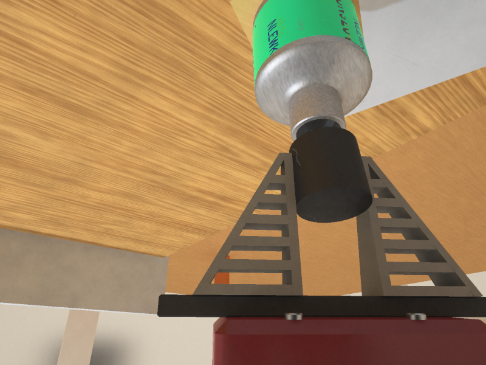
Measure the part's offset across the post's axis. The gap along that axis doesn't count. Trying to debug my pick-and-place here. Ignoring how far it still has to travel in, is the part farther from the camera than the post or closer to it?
Closer
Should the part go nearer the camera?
No
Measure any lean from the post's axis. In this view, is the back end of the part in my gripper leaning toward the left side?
No
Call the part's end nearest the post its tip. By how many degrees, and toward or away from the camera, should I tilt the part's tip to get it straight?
4 degrees, toward the camera.
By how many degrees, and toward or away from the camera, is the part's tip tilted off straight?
4 degrees, away from the camera.
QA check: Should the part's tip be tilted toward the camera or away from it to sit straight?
The tip should be tilted 4° toward the camera.
